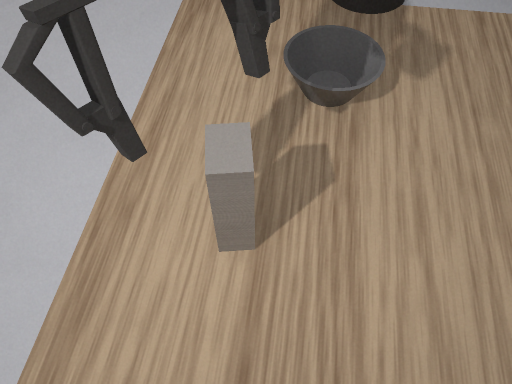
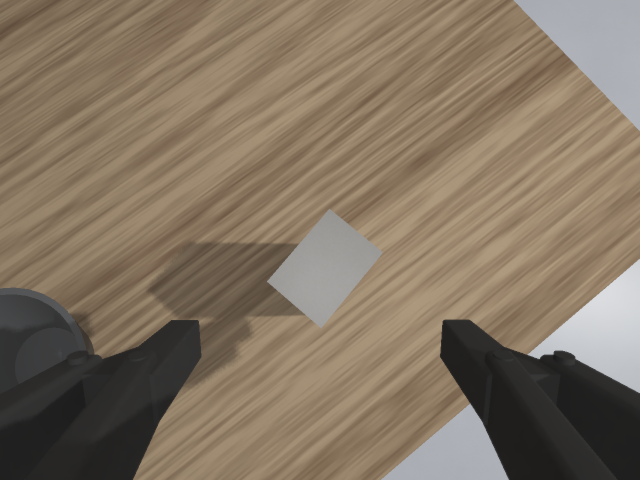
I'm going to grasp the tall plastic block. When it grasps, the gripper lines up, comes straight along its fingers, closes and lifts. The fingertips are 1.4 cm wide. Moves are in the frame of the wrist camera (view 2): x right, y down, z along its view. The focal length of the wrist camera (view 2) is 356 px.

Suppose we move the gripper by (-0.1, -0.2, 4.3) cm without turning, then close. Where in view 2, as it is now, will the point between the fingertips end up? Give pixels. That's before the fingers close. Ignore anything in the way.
(318, 307)

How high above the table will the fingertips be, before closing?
6.0 cm

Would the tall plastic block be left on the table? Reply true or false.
true

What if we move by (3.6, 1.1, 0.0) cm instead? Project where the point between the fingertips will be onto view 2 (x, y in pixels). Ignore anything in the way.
(428, 373)

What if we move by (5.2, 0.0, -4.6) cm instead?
(574, 402)

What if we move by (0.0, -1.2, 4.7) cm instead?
(320, 284)

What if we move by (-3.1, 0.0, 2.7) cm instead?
(245, 320)
